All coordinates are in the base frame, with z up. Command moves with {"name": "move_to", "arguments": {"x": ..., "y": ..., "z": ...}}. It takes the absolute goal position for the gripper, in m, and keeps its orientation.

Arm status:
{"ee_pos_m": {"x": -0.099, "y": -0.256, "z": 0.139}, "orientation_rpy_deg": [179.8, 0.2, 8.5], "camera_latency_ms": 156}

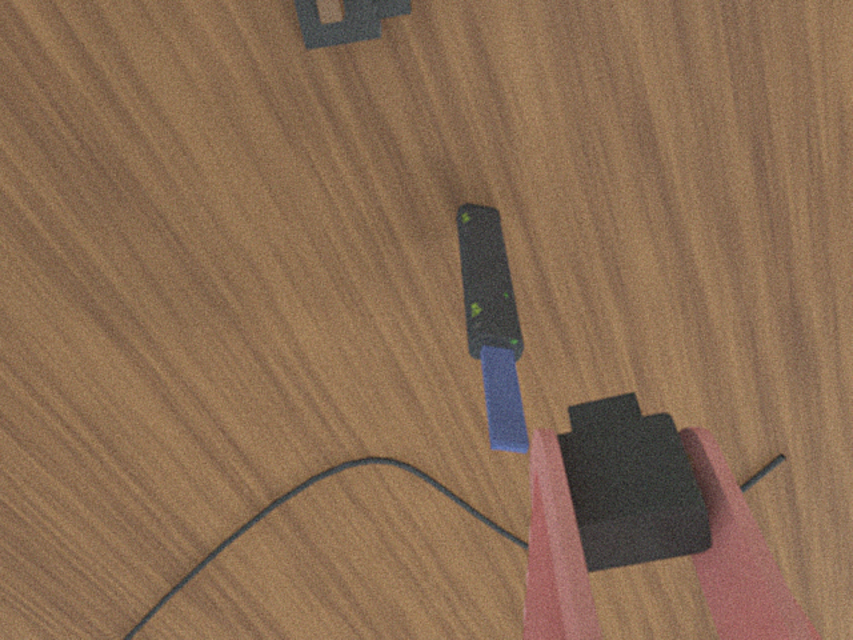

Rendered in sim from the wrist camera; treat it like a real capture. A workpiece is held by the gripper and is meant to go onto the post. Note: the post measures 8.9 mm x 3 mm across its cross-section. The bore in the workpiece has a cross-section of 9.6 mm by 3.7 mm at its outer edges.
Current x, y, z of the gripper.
{"x": -0.099, "y": -0.256, "z": 0.139}

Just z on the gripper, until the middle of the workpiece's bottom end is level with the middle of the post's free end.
{"name": "move_to", "arguments": {"x": -0.099, "y": -0.256, "z": 0.128}}
